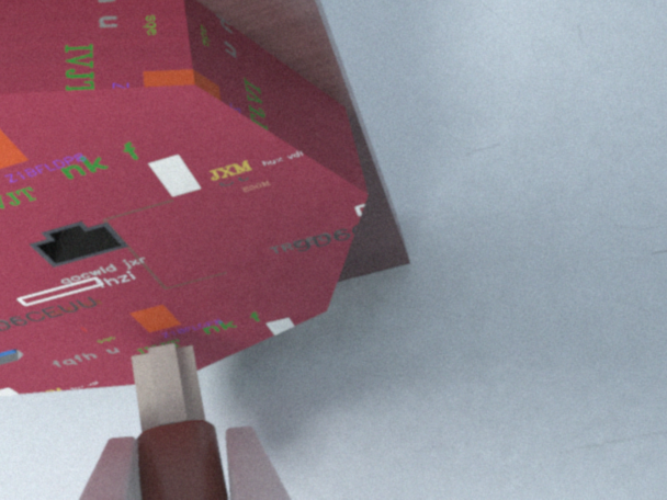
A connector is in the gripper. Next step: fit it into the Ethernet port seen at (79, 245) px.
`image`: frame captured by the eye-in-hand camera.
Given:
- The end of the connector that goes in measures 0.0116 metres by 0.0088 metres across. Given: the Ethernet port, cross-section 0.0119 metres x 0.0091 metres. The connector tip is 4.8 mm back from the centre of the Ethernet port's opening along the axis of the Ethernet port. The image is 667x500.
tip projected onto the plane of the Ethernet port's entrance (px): (161, 333)
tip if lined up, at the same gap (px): (79, 271)
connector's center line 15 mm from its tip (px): (175, 434)
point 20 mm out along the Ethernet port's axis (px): (81, 363)
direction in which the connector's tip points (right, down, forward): [-0.18, -0.75, 0.64]
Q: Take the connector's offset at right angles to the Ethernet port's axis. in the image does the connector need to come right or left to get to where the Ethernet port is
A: left
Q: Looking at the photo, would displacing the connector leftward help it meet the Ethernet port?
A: Yes
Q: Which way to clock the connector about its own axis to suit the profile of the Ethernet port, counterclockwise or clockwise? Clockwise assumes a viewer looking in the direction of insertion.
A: counterclockwise
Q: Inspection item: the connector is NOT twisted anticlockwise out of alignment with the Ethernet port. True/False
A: True
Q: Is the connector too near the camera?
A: No
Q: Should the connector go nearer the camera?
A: Yes
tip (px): (162, 357)
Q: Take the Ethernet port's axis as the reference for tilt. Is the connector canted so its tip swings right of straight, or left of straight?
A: Left
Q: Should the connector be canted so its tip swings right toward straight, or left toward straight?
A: Right
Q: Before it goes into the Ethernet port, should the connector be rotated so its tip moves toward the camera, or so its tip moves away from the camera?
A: It should be rotated so its tip moves toward the camera.
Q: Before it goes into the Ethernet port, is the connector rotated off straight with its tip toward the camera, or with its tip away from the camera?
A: It's rotated with its tip away from the camera.
